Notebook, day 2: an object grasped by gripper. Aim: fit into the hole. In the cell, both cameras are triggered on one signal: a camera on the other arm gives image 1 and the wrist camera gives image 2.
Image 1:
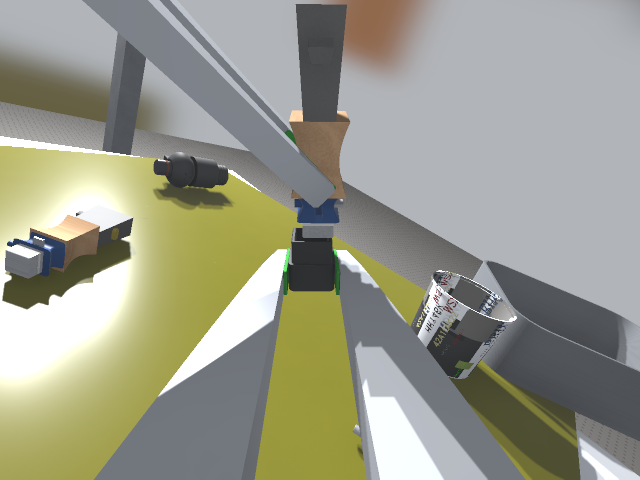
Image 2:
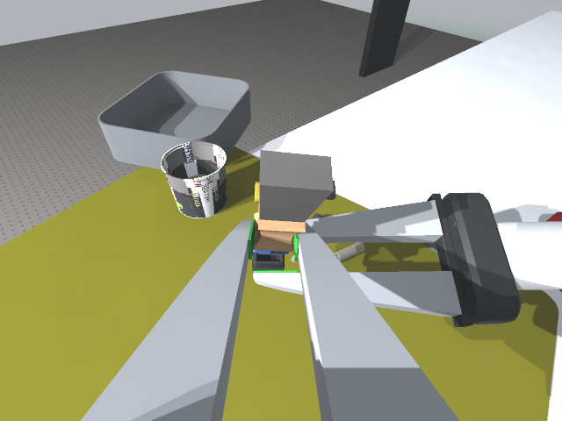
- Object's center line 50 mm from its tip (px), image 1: (319, 116)
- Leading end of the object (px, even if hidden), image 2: (268, 244)
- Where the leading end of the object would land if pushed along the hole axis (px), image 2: (268, 245)
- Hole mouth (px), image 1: (311, 234)
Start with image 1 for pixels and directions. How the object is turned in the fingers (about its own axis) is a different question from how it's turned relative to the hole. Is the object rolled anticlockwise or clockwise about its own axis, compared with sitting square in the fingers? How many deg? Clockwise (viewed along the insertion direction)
0°
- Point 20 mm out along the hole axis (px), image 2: (270, 237)
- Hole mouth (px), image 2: (269, 249)
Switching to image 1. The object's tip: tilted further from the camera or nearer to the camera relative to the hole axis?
Further
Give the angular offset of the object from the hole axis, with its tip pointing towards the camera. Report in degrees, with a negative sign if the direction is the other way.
-6
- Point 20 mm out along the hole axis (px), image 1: (312, 191)
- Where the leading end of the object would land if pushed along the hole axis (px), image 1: (317, 234)
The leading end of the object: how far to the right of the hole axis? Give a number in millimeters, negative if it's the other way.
2.7
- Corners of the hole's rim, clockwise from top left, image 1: (296, 228), (327, 228), (328, 240), (294, 240)
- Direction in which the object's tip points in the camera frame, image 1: [-0.01, 0.86, 0.50]
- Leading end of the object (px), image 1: (317, 231)
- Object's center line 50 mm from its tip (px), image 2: (281, 209)
